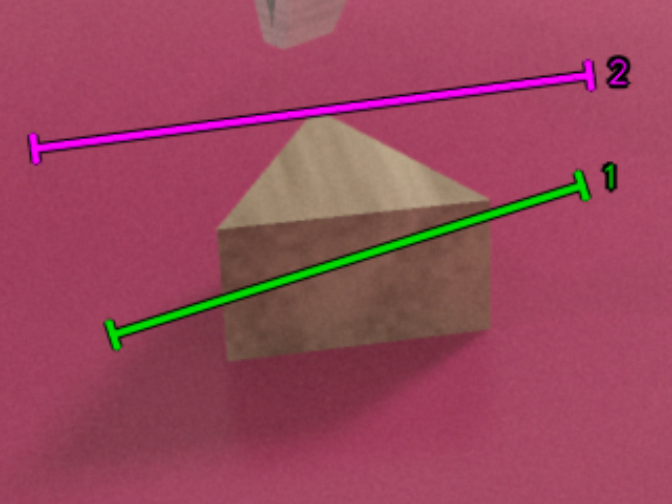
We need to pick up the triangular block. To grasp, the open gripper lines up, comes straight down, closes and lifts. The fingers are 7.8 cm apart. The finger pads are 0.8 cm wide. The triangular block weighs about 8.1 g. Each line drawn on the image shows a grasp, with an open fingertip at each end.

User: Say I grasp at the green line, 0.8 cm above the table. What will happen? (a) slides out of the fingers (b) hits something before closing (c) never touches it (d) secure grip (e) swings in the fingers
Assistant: d
